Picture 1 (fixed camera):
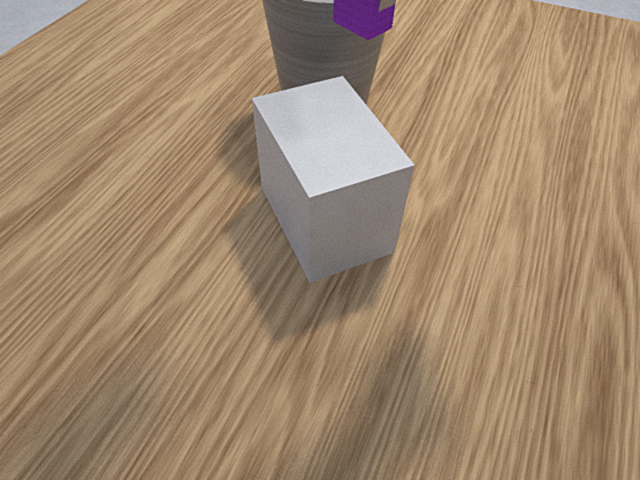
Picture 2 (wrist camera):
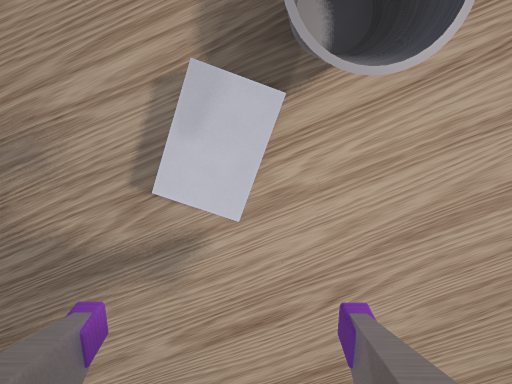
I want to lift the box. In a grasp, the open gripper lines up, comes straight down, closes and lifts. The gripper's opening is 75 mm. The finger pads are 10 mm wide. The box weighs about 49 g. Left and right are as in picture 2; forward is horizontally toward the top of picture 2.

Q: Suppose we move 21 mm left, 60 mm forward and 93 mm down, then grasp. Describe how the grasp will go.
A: A finger hits the box on the way in.

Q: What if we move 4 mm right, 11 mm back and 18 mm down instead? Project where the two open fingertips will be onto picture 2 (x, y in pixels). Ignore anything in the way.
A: (140, 313) and (337, 314)

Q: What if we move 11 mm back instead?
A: (111, 345) and (336, 345)

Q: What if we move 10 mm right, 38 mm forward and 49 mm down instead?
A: (164, 170) and (341, 171)
